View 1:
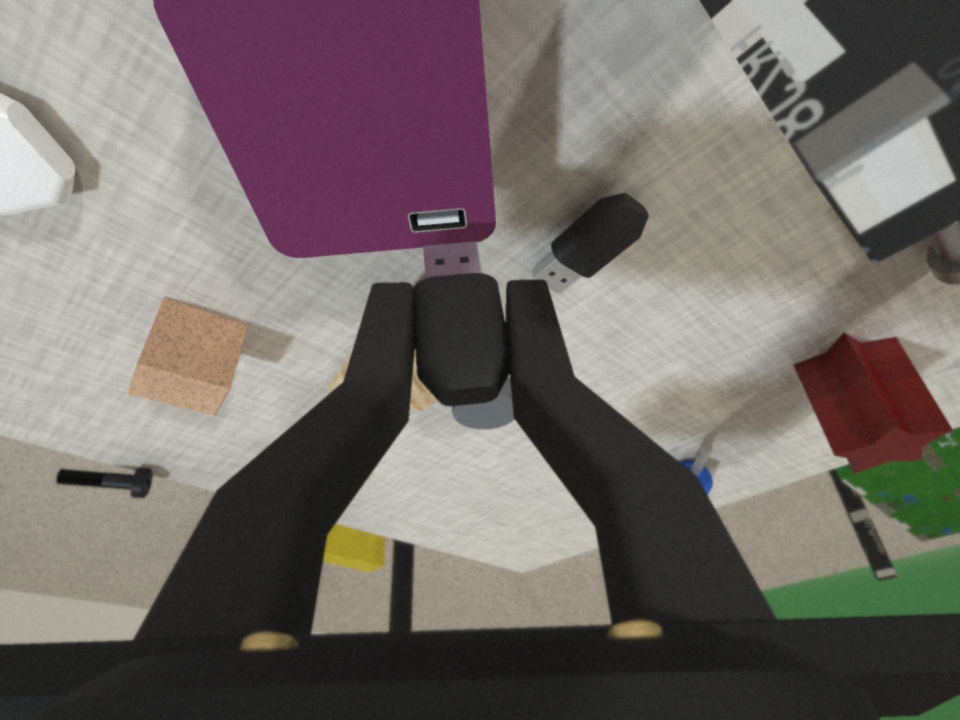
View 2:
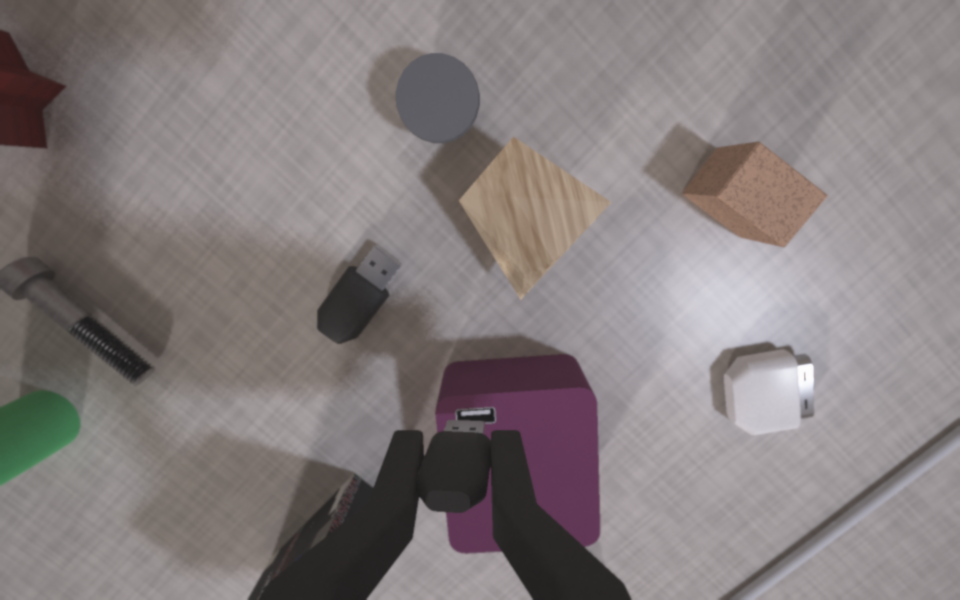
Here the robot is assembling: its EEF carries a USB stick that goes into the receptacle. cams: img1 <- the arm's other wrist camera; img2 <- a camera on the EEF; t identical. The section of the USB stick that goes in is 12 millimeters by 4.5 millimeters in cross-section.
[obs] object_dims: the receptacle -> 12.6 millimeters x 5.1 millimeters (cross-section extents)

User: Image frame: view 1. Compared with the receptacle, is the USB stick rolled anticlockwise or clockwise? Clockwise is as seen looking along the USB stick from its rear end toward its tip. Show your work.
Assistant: Across its tip, its midline runs from (423, 252) to (476, 248)
Matched to the receptacle, that would run from (423, 254) to (476, 246)
So it's rolled about 5° clockwise
Answer: clockwise

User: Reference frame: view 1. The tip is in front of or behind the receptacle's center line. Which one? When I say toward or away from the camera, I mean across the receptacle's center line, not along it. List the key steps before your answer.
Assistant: View 1: tip at (450, 250), receptacle at (437, 220)
View 2: tip at (466, 426), receptacle at (475, 416)
Let g be the gap along the axis, d the offset away from view 1's camera, and s the offset to the right in view 1
s ≈ 2.9 mm
In view 1 it looks 6.4 mm out along the axis: 0.63 g + 0.77 d - 0.01 s = 6.4
In view 2 it looks 3.4 mm out along the axis: 0.45 g - 0.89 d - 0.01 s = 3.4
Solving: g = 9.2 mm, d = 0.8 mm
Answer: behind
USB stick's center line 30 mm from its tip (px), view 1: (463, 357)
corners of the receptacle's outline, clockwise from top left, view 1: (408, 214), (463, 209), (465, 226), (412, 231)
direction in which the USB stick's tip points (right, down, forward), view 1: [-0.12, -0.81, 0.58]
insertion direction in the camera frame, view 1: [-0.04, -0.80, 0.60]
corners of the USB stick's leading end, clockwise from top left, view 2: (447, 419), (485, 421), (485, 434), (447, 432)
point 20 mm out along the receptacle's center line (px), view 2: (474, 447)
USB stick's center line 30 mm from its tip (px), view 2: (452, 480)
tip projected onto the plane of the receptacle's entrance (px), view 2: (467, 413)
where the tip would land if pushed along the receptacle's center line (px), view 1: (450, 223)

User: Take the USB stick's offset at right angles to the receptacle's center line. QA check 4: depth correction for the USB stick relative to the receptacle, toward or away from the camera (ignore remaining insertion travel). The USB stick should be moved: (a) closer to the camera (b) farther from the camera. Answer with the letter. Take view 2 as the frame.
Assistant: b

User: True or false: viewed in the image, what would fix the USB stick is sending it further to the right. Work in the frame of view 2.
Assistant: True

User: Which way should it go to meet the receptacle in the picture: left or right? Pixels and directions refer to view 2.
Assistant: Right
